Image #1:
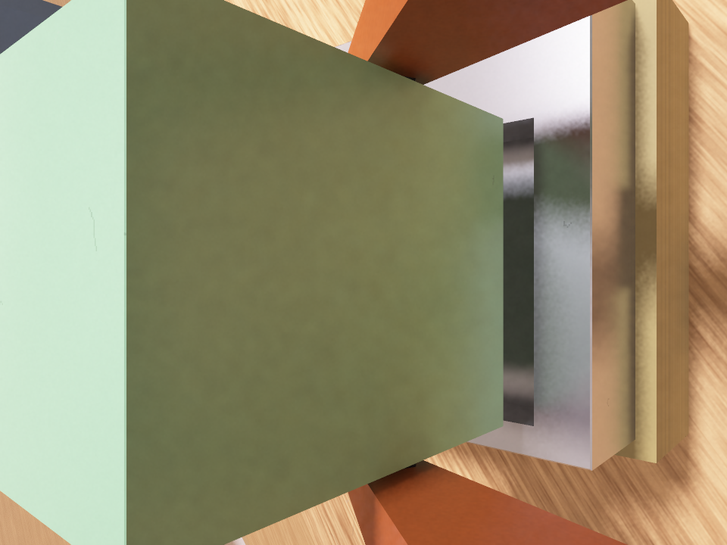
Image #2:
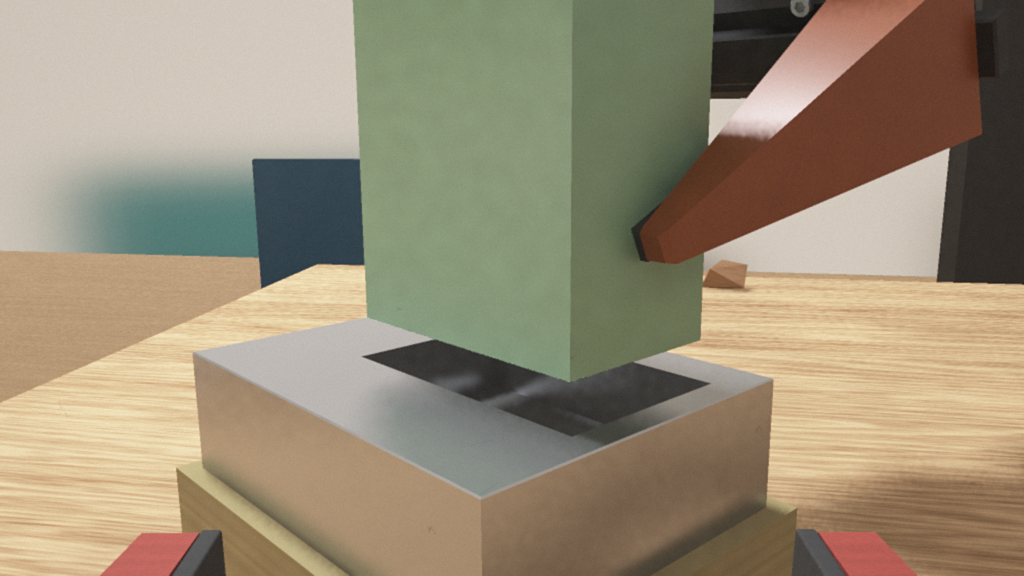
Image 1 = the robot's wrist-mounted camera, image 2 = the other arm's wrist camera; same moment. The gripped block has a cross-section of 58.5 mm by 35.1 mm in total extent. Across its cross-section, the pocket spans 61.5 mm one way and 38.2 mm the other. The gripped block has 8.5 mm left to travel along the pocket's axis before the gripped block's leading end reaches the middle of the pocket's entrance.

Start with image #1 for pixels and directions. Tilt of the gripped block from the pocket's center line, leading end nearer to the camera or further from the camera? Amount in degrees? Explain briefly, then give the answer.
If it were straight, the gripped block would be seen about 35° from end-on
It's seen about 35° from end-on
Its rear end leans 35 - 35 = 0°
Answer: 0 degrees

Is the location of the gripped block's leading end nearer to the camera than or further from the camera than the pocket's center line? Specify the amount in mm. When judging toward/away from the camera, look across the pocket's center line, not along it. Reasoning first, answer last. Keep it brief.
Image #1: leading end at (427, 272), pocket at (452, 271)
Image #2: leading end at (524, 328), pocket at (526, 369)
Let g be the gap along the axis, d the offset away from image #1's camera, and s the offset downward in image #1
s ≈ 0.1 mm
In image #1 it looks 5.1 mm out along the axis: 0.54 g + 0.84 d = 5.1
In image #2 it looks 8.0 mm out along the axis: 0.95 g - 0.21 d - 0.22 s = 8.0
Solving: g = 8.6 mm, d = 0.6 mm
Answer: 0.6 mm further

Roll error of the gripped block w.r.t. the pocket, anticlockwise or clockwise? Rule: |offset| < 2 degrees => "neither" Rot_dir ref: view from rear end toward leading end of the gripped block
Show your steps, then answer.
Across its leading end, its midline runs from (427, 133) to (427, 411)
Matched to the pocket, that would run from (427, 133) to (427, 411)
So it's rolled about 0°
Answer: neither
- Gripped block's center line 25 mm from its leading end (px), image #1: (346, 272)
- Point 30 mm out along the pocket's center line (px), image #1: (362, 271)
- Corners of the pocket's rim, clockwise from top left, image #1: (385, 145), (533, 117), (533, 426), (385, 398)
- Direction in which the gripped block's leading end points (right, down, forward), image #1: [0.66, 0.00, 0.75]
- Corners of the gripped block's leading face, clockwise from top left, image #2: (366, 317), (493, 292), (700, 340), (569, 382)
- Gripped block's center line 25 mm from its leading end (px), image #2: (523, 202)
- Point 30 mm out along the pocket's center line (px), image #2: (525, 220)
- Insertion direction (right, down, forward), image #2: [0.01, 0.98, 0.21]
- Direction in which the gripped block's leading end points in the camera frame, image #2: [0.01, 0.98, 0.21]
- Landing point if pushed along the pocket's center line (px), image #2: (524, 370)
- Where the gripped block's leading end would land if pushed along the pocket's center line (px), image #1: (449, 272)
